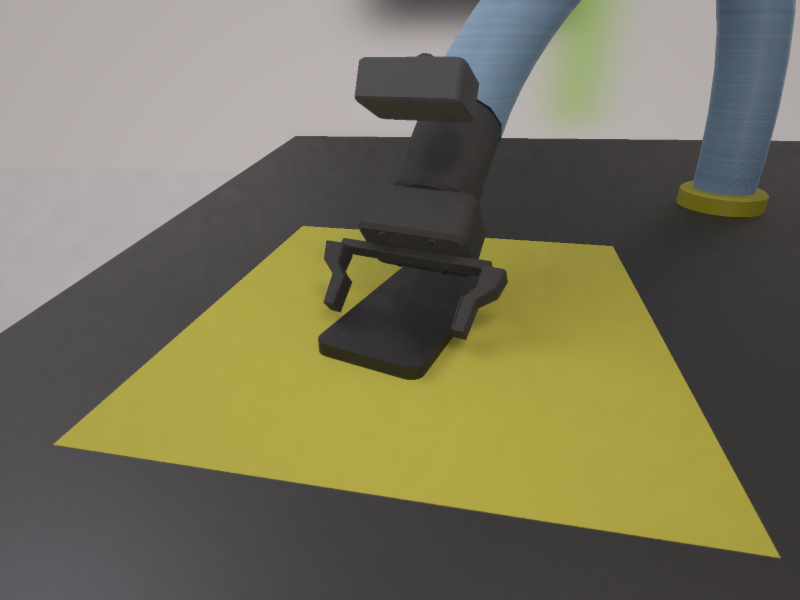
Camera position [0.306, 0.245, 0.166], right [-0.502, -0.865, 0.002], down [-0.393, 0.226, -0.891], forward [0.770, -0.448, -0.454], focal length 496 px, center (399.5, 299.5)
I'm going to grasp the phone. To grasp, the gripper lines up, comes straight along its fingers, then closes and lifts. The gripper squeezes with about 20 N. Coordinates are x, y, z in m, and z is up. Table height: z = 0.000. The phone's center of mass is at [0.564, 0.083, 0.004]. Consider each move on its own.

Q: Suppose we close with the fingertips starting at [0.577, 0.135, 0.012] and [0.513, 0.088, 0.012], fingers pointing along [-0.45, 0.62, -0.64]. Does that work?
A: Yes.

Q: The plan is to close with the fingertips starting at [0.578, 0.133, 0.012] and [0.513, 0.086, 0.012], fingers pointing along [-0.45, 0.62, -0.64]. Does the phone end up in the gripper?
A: Yes

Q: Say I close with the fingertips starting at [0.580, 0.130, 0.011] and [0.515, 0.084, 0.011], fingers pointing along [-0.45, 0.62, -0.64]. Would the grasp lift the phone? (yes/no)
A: yes

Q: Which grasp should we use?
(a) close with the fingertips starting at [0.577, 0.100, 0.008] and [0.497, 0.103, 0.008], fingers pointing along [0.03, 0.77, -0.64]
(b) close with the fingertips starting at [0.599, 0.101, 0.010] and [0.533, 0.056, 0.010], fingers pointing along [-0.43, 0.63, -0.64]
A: (b)

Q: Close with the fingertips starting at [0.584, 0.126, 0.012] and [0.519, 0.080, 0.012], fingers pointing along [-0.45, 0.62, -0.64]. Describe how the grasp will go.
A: It's held firmly, and lifts cleanly.

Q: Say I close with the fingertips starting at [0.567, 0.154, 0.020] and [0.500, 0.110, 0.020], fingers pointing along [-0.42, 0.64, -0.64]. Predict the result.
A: The fingers miss it, and close on air.

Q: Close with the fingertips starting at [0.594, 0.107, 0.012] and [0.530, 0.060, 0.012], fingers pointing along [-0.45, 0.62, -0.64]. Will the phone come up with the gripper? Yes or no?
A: Yes
